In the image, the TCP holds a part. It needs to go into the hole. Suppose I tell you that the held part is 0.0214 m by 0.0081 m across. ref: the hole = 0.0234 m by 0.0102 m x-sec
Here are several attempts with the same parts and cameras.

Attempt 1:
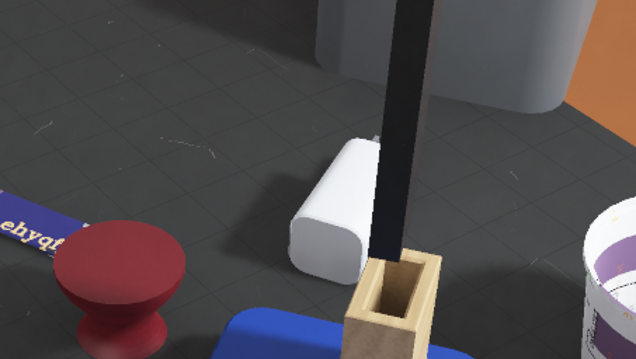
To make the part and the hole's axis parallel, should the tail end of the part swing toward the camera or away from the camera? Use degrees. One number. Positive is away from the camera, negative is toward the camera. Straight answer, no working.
0
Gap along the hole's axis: 0.0171 m

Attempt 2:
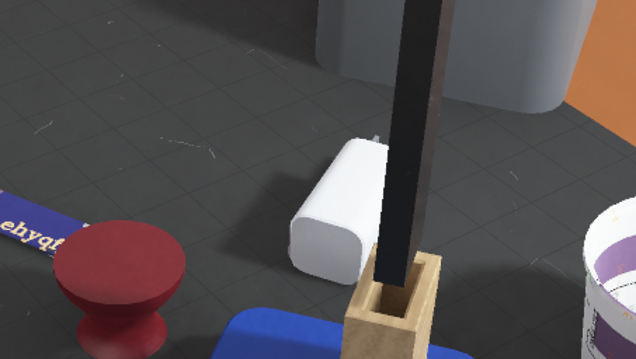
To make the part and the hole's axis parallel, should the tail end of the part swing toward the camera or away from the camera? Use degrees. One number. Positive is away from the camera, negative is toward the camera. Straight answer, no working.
0
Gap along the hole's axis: 0.0086 m

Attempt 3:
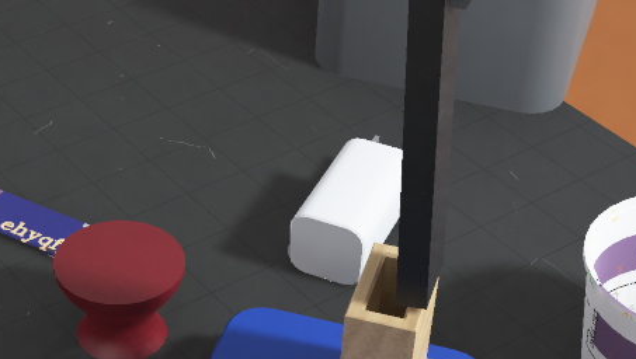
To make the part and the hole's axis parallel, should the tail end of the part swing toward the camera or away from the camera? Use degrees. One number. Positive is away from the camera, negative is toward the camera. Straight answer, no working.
-4
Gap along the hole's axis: 0.0010 m

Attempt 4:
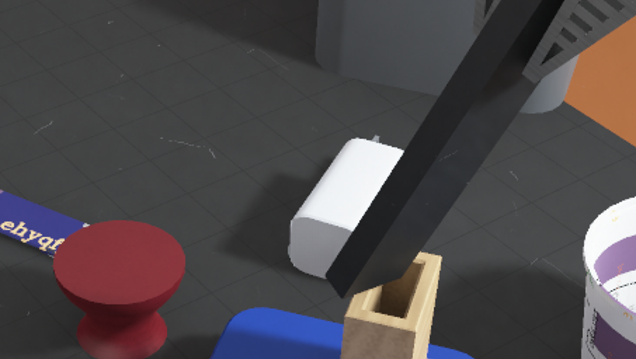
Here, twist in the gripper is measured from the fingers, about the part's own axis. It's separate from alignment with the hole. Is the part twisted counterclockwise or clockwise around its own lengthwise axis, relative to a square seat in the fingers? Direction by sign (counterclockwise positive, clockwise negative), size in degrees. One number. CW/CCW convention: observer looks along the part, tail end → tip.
-17
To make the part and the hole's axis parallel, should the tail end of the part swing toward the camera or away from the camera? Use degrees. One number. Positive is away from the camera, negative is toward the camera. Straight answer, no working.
+7
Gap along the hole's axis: 0.0031 m

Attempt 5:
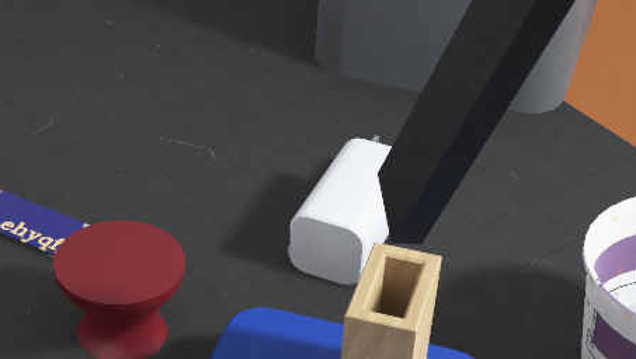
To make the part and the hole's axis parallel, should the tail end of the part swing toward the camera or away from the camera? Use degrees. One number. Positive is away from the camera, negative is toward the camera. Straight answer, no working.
+13
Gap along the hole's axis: 0.0261 m

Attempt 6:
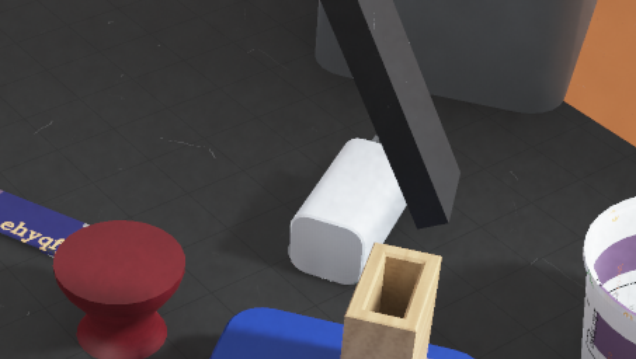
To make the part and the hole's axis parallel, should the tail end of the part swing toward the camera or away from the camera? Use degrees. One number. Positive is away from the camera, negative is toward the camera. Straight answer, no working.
-2
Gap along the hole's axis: 0.0298 m

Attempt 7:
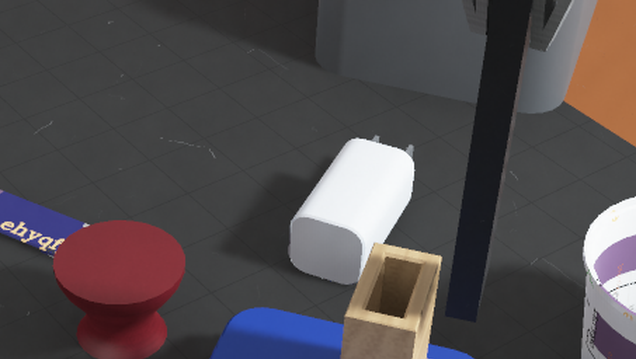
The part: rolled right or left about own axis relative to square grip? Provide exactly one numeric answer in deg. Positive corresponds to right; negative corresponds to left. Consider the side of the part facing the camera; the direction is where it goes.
+13
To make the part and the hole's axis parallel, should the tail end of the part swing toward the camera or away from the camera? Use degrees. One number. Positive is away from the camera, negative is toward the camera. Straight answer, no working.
+6
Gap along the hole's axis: 0.0012 m

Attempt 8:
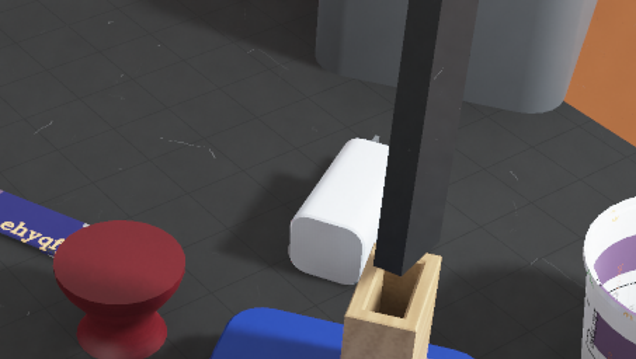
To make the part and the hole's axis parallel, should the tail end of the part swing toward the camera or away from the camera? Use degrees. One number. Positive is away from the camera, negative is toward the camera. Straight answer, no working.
-7
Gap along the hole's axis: 0.0108 m
